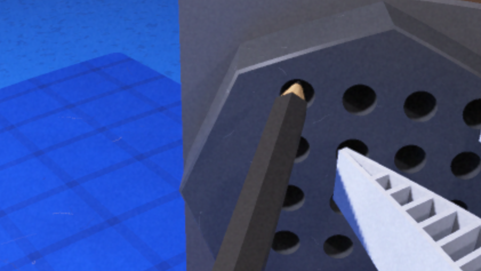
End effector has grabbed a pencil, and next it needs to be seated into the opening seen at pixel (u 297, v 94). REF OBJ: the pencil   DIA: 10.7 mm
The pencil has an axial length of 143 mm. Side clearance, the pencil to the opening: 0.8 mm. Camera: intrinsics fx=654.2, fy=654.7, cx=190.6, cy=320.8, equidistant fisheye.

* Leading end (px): x=298, y=82
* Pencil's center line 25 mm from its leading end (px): x=287, y=117
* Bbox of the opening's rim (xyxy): [279, 78, 315, 110]
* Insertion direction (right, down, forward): [0.12, -0.71, 0.70]
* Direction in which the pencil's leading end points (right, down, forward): [0.26, -0.69, 0.68]
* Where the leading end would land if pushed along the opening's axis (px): x=297, y=65
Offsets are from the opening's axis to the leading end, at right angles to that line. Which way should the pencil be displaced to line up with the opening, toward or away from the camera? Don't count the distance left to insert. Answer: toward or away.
away
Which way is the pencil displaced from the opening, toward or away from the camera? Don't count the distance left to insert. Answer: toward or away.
toward
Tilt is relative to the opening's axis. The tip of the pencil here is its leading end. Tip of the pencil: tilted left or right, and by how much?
Right by 7.8°
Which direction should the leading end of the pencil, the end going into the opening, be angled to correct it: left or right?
left
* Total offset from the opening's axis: 11 mm
